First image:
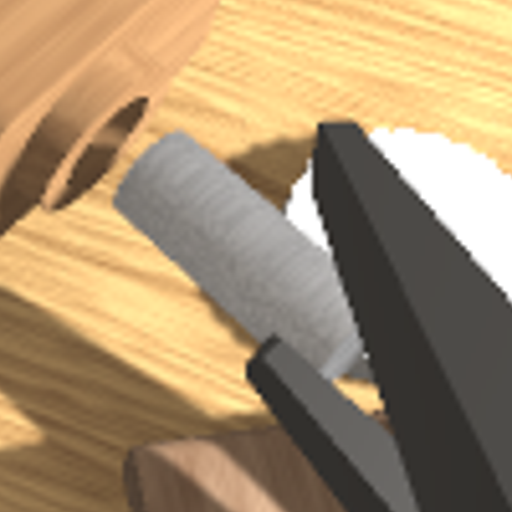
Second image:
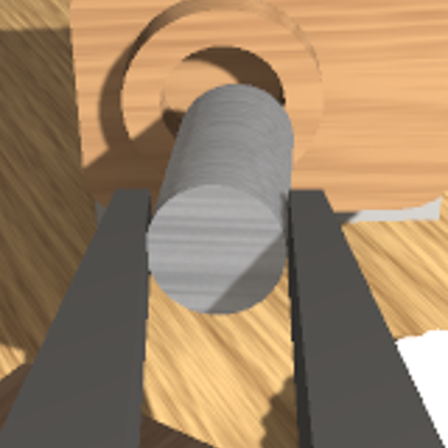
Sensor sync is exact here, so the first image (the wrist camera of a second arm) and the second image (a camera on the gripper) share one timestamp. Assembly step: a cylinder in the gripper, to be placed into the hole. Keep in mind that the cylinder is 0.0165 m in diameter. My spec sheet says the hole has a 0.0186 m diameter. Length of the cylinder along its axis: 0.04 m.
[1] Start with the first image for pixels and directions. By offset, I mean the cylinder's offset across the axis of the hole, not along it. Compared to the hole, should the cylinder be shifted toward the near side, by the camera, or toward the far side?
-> Toward the near side, 2.5 mm.
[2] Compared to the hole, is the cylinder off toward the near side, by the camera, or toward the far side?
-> Toward the far side, 2.5 mm.
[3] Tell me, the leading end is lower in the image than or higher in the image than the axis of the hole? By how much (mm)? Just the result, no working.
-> 0.9 mm higher
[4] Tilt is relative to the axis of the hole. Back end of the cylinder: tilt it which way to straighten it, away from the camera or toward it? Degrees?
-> Away from the camera, 9.6°
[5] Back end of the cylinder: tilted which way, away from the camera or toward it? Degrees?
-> Toward the camera, 9.6°
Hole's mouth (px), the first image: (107, 142)
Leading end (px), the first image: (151, 172)
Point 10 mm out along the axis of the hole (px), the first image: (155, 183)
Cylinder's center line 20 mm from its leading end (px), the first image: (246, 255)
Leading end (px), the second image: (236, 138)
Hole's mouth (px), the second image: (222, 103)
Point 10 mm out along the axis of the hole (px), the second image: (223, 134)
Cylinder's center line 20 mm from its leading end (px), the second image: (227, 188)
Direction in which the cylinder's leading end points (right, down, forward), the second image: [0.10, -0.32, 0.94]
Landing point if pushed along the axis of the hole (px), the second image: (235, 114)
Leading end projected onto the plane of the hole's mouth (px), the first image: (114, 140)
